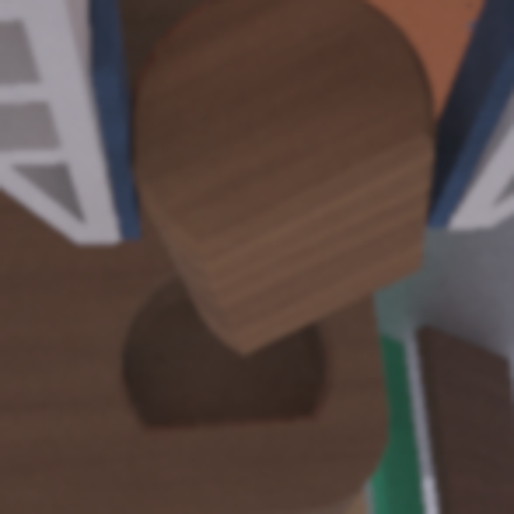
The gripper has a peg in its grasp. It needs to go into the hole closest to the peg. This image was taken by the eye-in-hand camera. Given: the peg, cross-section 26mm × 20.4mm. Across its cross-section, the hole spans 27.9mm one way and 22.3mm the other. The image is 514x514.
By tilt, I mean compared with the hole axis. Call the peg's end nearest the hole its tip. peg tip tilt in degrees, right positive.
8

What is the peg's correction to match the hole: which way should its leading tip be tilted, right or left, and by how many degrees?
Left, 8 degrees

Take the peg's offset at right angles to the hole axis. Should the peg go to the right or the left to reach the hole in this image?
The left

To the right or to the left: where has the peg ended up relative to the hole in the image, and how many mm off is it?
To the right, 6.3 mm

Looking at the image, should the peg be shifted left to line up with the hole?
Yes

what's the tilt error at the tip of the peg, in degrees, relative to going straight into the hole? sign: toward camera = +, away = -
-7°

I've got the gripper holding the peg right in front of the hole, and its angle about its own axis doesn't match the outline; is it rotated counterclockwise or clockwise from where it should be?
It's rotated 20° counterclockwise from where it should be.

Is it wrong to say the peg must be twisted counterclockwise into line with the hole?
Yes

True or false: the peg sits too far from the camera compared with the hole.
True

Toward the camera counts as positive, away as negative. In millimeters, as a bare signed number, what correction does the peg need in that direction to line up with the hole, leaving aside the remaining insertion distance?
2.2
